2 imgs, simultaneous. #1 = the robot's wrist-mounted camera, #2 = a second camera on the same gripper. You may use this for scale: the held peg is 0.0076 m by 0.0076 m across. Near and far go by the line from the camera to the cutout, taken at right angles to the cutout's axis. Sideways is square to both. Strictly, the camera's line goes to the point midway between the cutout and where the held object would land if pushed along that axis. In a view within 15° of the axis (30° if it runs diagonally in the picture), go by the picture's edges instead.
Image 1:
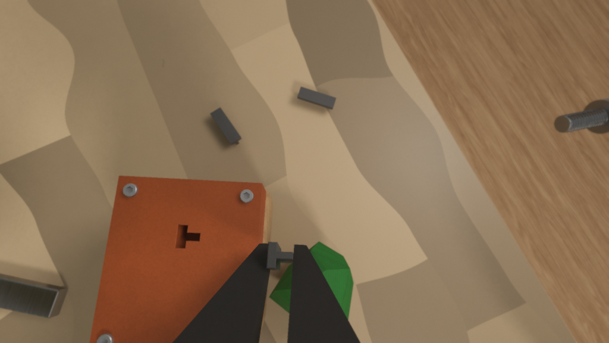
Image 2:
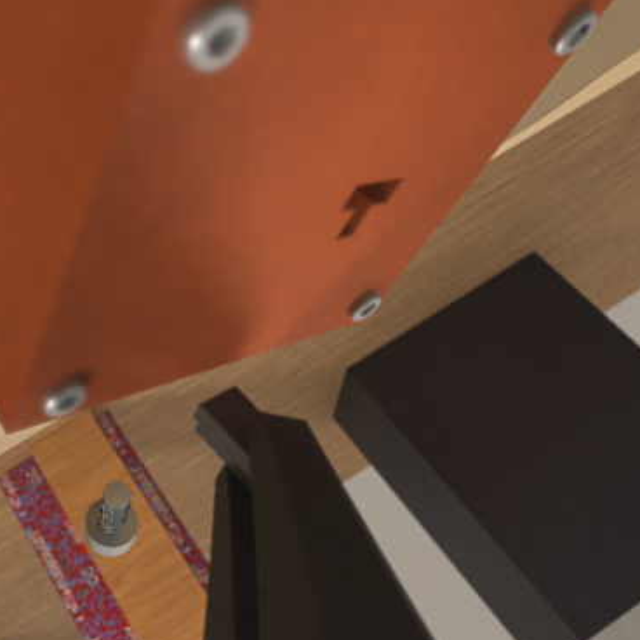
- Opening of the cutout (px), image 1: (188, 236)
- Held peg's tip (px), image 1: (283, 259)
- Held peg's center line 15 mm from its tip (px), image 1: (281, 257)
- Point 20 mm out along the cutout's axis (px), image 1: (167, 236)
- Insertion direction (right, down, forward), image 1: [-0.06, 0.21, 0.98]
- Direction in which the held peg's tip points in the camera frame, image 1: [-0.02, 0.33, 0.94]
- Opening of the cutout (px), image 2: (362, 210)
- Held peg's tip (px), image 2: (207, 410)
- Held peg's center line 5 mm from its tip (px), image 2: (230, 435)
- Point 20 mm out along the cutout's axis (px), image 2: (484, 333)
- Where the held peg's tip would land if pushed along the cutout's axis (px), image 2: (204, 406)
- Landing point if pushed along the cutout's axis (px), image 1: (283, 259)

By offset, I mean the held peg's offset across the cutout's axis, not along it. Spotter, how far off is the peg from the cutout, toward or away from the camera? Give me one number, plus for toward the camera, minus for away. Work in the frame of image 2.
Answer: -18 mm

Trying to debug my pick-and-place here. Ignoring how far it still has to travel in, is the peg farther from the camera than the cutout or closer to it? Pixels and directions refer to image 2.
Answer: Farther

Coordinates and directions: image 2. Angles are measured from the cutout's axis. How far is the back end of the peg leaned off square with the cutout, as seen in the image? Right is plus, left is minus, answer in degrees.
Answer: 6°

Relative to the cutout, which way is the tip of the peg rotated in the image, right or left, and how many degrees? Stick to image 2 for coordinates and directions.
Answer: Left, 6 degrees

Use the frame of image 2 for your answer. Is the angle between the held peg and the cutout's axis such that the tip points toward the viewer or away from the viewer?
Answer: Toward

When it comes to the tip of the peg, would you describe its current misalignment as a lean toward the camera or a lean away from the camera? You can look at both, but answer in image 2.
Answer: Toward

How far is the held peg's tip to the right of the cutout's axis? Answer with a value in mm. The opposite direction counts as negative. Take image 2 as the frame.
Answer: -32

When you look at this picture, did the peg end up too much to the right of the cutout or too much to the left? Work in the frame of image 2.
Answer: left

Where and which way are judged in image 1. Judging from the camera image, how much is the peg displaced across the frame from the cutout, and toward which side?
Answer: 36 mm toward the right

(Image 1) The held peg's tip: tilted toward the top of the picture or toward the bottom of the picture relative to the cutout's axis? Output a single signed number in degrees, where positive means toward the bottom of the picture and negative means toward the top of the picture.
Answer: 7

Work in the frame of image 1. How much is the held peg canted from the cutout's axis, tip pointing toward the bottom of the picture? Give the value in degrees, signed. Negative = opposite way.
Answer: 7
